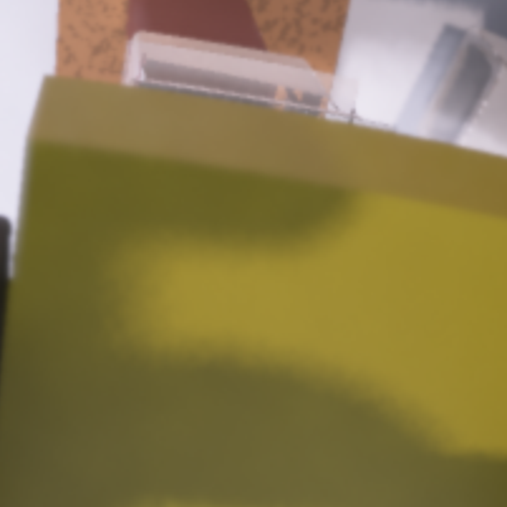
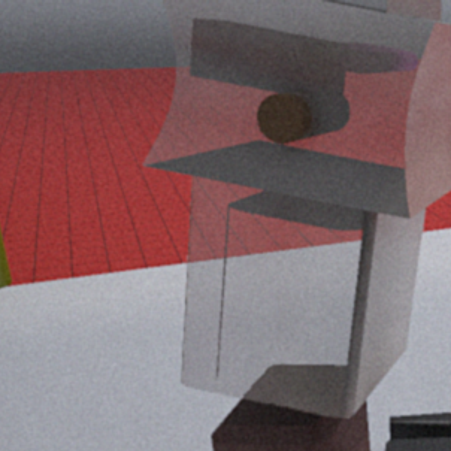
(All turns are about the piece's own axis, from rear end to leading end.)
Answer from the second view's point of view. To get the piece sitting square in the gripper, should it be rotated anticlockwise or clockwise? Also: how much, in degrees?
anticlockwise, 3°
